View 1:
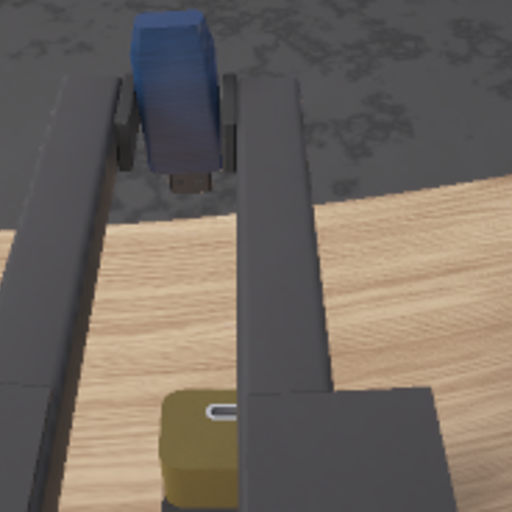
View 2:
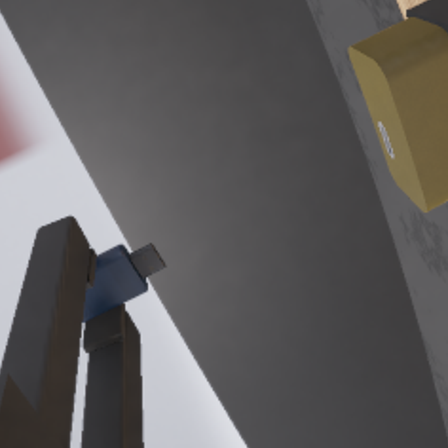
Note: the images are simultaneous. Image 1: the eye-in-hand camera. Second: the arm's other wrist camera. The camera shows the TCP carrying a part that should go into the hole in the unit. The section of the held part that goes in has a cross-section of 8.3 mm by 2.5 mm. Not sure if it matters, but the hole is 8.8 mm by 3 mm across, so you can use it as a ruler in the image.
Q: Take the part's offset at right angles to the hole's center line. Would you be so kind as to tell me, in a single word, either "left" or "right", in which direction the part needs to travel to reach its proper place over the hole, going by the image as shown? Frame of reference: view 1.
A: right
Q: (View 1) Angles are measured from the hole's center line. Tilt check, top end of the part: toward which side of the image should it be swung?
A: Right
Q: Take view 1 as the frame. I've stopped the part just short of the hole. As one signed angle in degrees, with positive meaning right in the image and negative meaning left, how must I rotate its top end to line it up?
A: 3°
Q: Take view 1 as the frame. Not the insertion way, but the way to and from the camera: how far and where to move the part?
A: 6 mm closer to the camera
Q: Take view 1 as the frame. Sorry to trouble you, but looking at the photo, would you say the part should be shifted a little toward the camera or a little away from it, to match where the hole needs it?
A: toward
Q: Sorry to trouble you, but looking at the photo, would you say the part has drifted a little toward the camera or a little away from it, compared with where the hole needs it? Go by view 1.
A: away
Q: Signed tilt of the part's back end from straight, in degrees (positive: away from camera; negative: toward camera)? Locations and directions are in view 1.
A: -2°
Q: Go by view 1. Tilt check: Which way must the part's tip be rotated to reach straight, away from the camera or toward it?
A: The tip must be rotated 2° toward the camera.
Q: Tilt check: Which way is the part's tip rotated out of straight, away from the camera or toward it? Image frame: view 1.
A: The tip is rotated 2° away from the camera.
